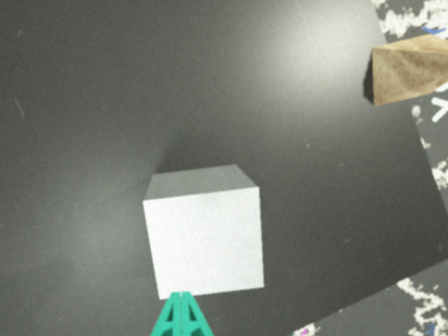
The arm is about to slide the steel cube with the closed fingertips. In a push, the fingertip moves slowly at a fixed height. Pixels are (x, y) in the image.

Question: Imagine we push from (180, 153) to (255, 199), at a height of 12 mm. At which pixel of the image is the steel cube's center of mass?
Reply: (201, 224)

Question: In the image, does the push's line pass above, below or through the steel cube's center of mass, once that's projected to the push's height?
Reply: Above it

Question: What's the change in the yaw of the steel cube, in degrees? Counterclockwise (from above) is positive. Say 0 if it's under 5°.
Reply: -29
